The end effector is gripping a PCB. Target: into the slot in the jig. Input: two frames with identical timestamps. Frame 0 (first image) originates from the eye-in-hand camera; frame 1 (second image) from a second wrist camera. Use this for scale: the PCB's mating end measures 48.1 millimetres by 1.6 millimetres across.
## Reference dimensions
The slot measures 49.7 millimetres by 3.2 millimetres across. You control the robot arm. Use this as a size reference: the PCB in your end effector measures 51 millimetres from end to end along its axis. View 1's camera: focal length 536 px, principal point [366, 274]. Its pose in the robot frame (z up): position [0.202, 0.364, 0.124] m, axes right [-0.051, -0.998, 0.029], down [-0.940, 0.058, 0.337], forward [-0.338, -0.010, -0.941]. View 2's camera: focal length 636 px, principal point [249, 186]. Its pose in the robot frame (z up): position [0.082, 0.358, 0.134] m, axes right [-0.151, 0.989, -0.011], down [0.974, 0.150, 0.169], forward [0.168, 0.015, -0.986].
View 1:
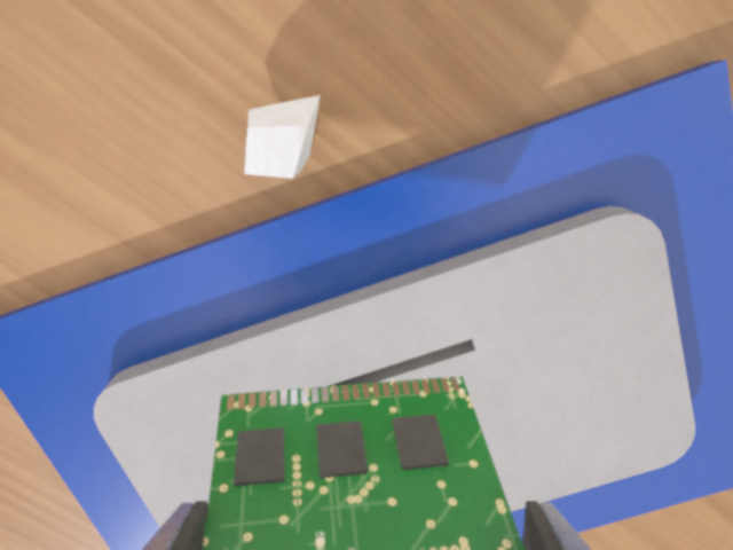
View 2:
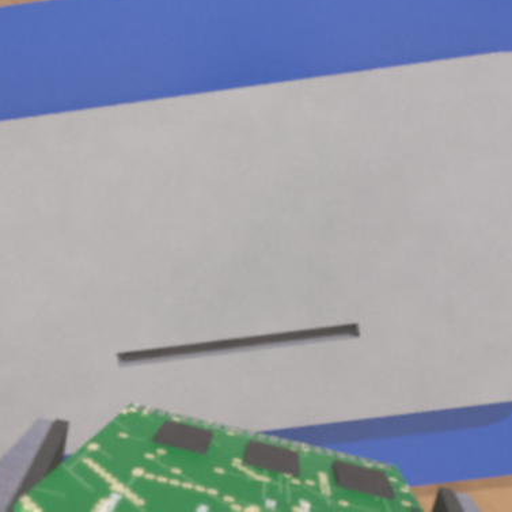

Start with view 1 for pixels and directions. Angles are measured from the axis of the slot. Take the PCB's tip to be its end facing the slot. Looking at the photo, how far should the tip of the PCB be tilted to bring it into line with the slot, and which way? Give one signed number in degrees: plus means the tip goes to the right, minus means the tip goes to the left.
5°
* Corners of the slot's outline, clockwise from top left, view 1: [273, 403], [472, 338], [475, 350], [278, 414]
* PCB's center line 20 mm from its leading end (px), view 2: [256, 472]
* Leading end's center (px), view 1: [344, 386]
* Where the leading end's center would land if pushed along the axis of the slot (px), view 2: [260, 389]
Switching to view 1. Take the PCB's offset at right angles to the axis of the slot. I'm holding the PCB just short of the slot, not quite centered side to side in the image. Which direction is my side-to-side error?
Leftward.
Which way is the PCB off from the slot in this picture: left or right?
left
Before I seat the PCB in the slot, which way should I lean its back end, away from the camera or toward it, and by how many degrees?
Toward the camera, by 17 degrees.
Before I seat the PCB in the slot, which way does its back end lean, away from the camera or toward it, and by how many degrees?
Away from the camera, by 17 degrees.
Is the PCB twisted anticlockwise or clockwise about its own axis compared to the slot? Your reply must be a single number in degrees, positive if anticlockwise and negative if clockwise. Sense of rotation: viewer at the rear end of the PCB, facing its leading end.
-19
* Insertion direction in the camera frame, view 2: [0.01, -0.17, 0.99]
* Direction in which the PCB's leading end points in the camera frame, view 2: [0.05, 0.14, 0.99]
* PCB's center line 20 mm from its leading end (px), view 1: [355, 476]
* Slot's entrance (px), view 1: [373, 377]
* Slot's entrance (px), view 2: [237, 345]
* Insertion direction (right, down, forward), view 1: [-0.03, -0.34, 0.94]
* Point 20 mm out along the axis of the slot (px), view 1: [377, 428]
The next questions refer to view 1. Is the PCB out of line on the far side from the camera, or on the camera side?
On the camera side, 8.6 mm.
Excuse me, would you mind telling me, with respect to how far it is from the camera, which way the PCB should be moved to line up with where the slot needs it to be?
Farther from the camera
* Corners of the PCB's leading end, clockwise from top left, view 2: [134, 403], [393, 464], [391, 473], [132, 412]
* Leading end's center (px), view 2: [260, 437]
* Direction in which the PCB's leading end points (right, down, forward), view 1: [-0.12, -0.59, 0.80]
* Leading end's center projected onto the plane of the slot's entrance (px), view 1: [345, 345]
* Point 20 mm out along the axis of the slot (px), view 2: [234, 393]
